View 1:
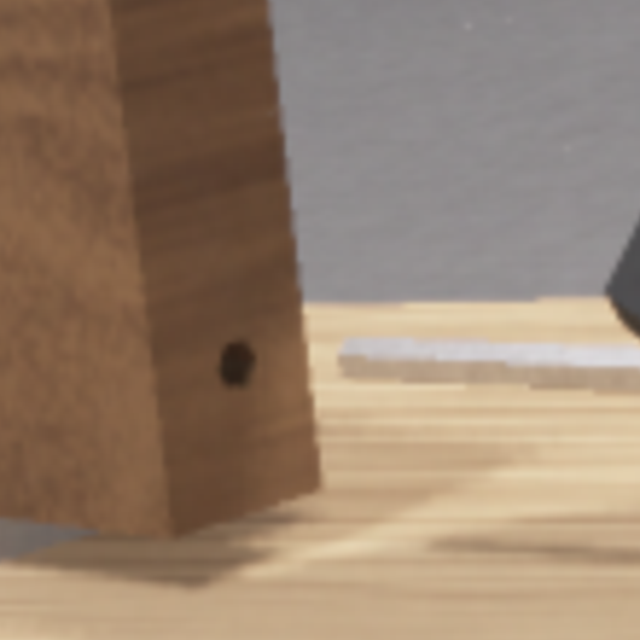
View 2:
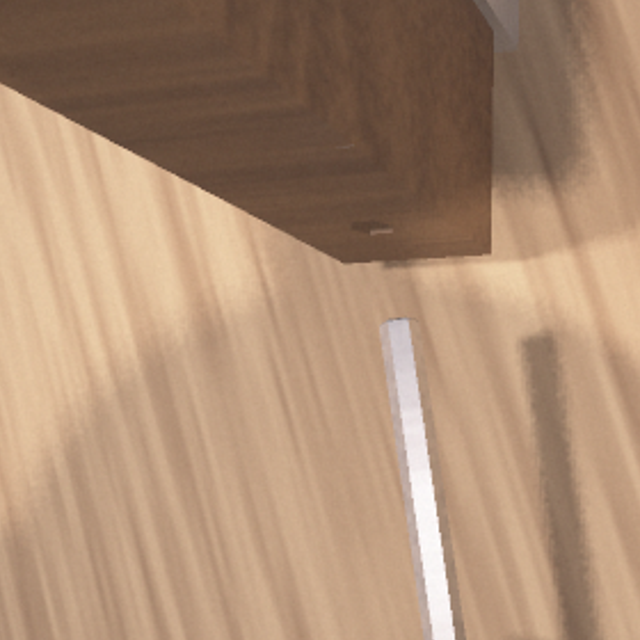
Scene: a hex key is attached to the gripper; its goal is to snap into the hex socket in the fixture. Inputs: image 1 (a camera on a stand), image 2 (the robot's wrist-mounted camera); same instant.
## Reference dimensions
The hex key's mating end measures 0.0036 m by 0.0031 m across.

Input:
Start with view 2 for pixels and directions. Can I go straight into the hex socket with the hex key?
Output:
No. Tilt the hex key's rear end 9° left and 3° away from the camera, pivoting on its tip. Roll it 20° counterclockwise, as seen from its rear end. Shift the hex key 2.5 mm left and 1.7 mm away from the camera. Then guide it straight in.
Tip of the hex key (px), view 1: [348, 358]
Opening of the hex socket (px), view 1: [237, 366]
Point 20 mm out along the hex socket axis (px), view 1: [429, 382]
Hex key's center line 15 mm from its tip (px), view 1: [517, 365]
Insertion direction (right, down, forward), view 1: [-0.71, -0.08, 0.70]
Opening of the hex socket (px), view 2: [371, 227]
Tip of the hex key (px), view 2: [398, 321]
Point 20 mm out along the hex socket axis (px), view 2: [367, 447]
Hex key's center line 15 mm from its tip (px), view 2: [423, 488]
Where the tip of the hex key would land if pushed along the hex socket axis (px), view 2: [400, 223]
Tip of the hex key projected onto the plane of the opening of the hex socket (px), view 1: [265, 351]
